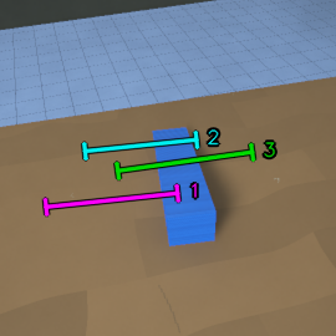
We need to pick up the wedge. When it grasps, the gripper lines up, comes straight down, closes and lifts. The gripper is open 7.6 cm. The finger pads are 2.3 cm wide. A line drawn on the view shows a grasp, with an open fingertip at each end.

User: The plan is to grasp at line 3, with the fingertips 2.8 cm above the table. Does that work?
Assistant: No
